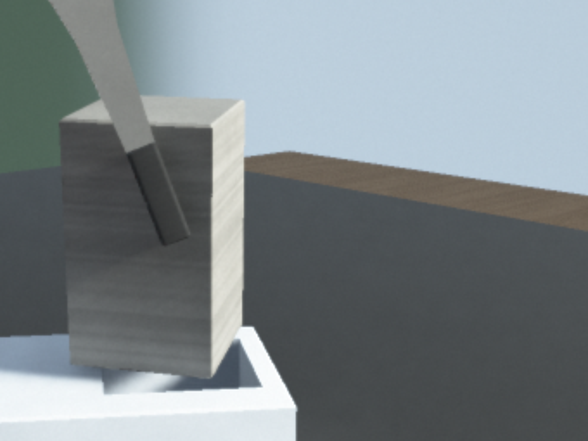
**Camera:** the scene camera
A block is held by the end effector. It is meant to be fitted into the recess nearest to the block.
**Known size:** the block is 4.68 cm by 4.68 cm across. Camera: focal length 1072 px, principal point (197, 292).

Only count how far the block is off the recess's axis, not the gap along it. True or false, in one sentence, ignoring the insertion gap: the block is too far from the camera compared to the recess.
True, it is too far from the camera.
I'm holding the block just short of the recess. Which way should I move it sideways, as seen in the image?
Right.
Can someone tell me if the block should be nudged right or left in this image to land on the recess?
It should be nudged right.
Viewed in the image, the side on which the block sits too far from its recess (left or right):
Left
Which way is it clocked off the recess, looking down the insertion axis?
Clockwise
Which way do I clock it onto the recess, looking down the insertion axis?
Counterclockwise
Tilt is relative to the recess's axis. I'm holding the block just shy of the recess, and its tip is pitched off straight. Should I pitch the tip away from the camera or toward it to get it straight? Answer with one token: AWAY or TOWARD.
TOWARD
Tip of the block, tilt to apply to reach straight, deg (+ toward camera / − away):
4°
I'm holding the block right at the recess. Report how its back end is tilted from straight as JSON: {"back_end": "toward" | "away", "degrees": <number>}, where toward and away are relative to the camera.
{"back_end": "toward", "degrees": 4}
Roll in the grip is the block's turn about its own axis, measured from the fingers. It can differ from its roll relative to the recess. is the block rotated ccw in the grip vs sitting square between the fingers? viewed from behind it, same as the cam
no
